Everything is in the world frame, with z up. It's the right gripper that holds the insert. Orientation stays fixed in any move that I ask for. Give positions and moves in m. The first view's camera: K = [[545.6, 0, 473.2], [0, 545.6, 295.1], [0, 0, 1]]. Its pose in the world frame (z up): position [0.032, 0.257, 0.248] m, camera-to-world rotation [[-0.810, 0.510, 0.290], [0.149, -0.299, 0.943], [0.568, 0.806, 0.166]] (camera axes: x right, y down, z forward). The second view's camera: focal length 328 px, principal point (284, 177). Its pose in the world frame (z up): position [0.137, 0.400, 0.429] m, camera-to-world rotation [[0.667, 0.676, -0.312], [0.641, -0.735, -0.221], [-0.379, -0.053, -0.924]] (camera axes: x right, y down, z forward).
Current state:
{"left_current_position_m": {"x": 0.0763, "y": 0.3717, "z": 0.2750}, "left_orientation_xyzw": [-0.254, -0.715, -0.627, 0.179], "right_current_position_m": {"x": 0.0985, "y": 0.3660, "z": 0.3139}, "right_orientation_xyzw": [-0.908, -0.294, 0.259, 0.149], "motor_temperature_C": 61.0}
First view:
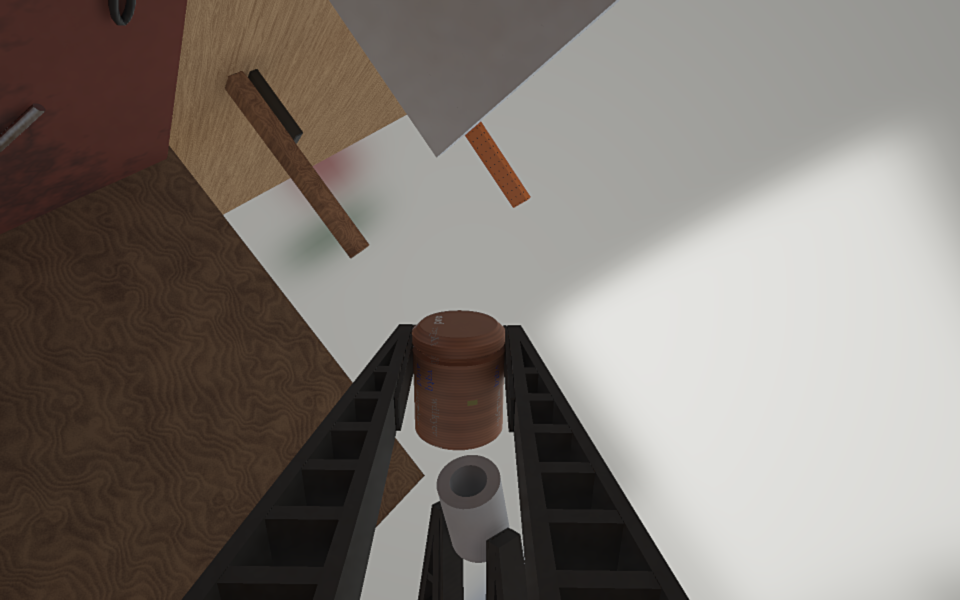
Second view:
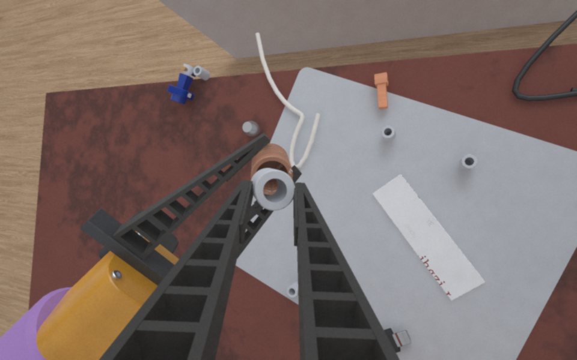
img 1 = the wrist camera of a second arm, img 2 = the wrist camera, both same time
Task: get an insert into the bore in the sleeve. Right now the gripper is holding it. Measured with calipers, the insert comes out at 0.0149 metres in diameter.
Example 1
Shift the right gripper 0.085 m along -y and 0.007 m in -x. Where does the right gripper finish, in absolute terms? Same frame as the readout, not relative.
{"x": 0.0915, "y": 0.2810, "z": 0.3139}
